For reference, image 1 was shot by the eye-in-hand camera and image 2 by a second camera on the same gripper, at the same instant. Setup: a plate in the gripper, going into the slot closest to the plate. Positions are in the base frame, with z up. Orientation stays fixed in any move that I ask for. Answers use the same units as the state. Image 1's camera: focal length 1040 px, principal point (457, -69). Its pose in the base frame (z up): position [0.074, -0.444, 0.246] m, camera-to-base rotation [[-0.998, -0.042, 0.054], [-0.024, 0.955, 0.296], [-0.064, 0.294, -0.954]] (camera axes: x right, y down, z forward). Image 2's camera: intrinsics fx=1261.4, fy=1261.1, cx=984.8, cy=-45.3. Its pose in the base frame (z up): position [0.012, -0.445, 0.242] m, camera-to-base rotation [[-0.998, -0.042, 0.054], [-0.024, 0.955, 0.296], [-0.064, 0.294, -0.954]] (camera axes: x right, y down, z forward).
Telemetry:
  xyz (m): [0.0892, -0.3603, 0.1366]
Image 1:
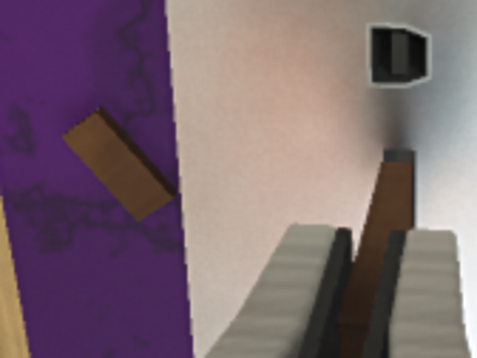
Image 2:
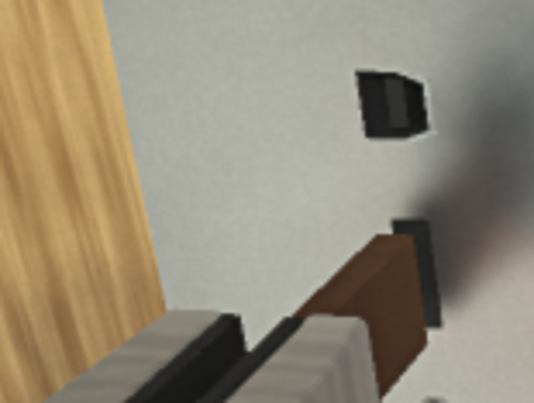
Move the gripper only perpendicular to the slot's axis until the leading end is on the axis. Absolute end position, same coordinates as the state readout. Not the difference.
[0.0892, -0.3603, 0.1366]
